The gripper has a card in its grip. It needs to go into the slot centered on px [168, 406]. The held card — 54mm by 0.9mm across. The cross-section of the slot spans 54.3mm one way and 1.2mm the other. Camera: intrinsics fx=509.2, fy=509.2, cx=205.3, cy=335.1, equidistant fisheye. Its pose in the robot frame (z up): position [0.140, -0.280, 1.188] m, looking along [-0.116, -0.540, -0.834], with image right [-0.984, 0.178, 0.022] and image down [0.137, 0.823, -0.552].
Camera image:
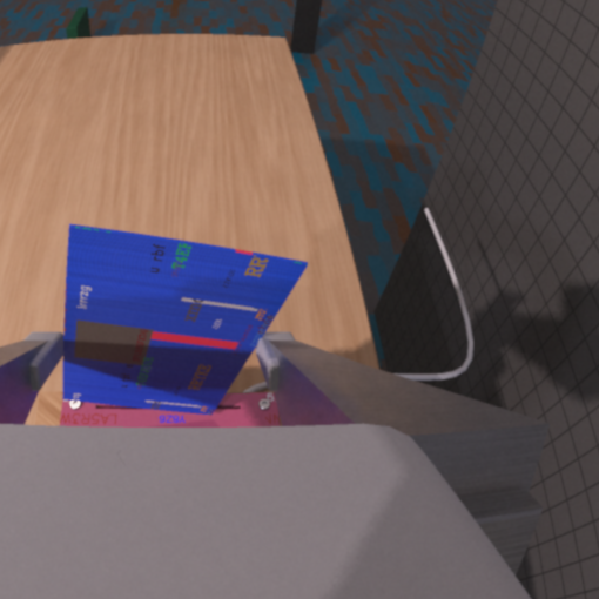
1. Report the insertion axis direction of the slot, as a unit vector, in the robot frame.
[0.00, 0.00, -1.00]

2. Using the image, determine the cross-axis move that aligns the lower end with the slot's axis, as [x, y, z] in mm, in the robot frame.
[-10.9, -2.6, 0.0]

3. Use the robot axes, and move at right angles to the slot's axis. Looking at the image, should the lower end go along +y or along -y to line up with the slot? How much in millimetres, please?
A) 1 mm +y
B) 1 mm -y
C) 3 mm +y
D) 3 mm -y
D

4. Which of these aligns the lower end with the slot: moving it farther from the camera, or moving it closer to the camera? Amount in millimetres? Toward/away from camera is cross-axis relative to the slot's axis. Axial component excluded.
Farther, 2 mm

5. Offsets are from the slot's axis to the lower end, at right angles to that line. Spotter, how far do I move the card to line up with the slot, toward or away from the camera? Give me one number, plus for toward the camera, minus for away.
-2 mm

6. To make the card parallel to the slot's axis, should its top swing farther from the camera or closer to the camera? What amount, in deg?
Farther, 3°

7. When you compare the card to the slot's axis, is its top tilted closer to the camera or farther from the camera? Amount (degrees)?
Closer, 3°
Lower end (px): (138, 407)
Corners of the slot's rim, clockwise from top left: (99, 404), (238, 405), (238, 408), (99, 407)
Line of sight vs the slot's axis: 26°
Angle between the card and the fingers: 52°
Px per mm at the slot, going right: 2.7
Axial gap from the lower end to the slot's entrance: 9 mm
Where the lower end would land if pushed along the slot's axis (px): (140, 417)
